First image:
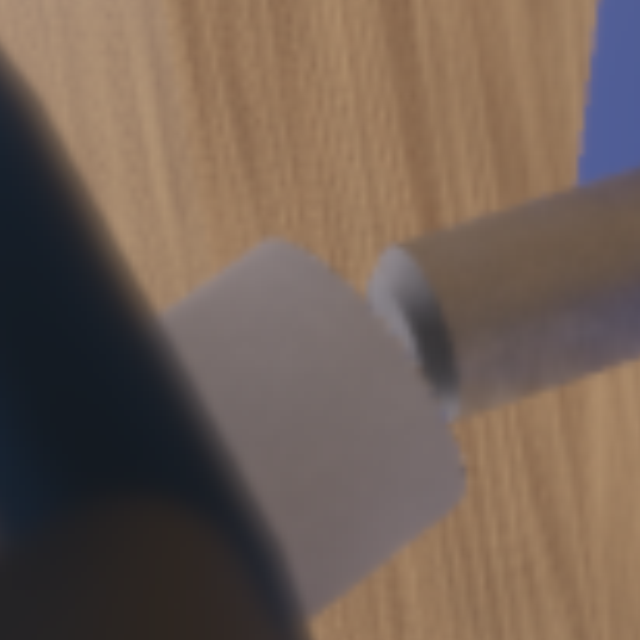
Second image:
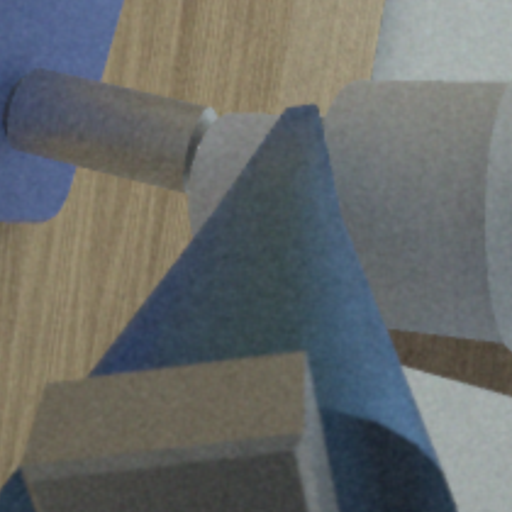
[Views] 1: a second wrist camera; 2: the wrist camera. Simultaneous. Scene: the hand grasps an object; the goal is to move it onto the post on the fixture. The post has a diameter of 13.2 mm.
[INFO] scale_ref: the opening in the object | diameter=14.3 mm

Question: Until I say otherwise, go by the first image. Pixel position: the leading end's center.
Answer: (360, 371)

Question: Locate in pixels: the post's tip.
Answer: (392, 343)

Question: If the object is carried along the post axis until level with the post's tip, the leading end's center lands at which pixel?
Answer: (424, 349)

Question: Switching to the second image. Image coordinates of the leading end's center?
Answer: (227, 189)

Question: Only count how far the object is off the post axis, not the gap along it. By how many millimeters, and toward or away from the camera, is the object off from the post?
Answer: 4.7 mm toward the camera.

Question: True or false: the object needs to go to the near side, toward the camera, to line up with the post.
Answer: False

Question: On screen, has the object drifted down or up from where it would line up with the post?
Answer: Down

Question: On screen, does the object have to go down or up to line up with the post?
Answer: Up

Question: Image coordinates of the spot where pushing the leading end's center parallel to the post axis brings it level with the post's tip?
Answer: (196, 181)

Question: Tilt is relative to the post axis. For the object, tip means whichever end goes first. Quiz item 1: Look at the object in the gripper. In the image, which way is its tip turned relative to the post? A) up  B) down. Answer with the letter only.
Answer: B

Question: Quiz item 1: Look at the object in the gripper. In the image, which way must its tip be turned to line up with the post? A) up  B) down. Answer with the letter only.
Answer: A

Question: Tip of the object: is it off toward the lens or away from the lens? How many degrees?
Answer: Away from the lens, 15°

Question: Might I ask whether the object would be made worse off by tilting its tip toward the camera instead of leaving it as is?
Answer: No

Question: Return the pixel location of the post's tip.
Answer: (212, 153)

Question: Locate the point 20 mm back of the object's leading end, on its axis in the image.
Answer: (355, 198)

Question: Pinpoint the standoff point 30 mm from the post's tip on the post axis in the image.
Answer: (408, 201)

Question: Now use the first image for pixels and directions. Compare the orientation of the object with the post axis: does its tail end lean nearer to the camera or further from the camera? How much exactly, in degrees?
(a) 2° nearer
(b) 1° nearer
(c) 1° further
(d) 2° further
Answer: a

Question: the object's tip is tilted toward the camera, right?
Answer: no
